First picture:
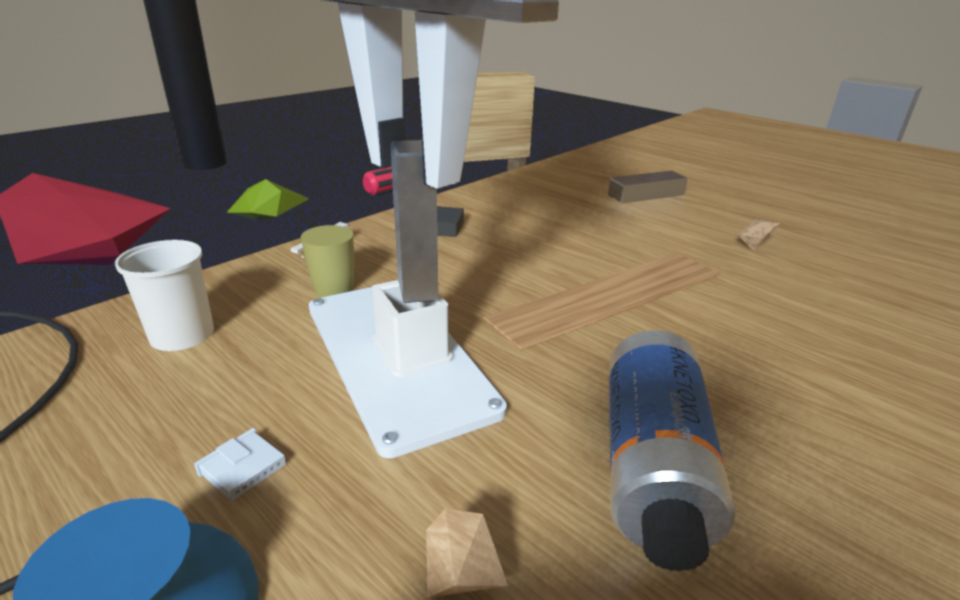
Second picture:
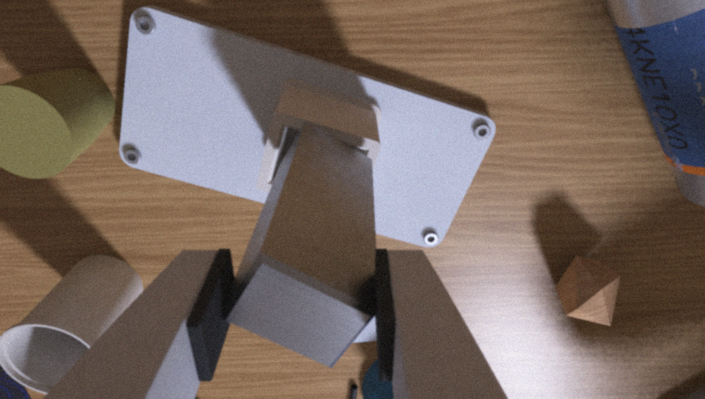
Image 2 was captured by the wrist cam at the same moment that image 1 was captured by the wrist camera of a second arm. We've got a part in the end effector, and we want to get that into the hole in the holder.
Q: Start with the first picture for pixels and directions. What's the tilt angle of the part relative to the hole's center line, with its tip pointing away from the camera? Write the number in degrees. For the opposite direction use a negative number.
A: -2

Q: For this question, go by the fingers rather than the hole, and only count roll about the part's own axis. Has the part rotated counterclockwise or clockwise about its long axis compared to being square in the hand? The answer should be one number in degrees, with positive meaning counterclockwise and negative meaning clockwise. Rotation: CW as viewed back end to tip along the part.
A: -31

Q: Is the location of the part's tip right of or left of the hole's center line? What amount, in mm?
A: right, 4 mm

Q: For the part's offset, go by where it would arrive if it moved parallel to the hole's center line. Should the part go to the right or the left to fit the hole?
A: It should go to the left.

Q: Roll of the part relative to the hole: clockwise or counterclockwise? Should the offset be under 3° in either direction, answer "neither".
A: clockwise

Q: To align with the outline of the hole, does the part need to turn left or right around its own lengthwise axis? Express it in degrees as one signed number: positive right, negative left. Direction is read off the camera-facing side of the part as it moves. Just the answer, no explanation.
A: 14

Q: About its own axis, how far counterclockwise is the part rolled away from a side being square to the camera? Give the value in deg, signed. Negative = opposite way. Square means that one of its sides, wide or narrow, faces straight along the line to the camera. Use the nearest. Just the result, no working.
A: 7

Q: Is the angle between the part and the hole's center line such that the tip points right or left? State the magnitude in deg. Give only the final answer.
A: 0°
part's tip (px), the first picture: (417, 291)
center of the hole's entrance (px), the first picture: (409, 295)
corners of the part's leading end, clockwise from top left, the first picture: (400, 283), (428, 280), (435, 300), (405, 303)
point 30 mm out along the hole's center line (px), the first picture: (406, 238)
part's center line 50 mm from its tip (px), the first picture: (414, 190)
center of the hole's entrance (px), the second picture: (317, 166)
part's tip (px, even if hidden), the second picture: (326, 160)
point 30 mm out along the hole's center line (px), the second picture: (309, 215)
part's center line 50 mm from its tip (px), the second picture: (309, 254)
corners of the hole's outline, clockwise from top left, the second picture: (284, 127), (365, 151), (346, 202), (270, 181)
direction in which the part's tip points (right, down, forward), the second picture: [0.02, -0.46, 0.89]
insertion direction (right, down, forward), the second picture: [0.00, -0.48, 0.88]
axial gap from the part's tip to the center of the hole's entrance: 2 mm
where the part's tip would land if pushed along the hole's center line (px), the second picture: (326, 157)
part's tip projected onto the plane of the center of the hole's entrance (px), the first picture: (417, 295)

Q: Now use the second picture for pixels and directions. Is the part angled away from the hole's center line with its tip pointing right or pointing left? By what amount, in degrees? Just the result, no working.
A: right, 1°

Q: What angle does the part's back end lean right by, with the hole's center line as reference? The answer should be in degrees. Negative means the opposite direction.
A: -1
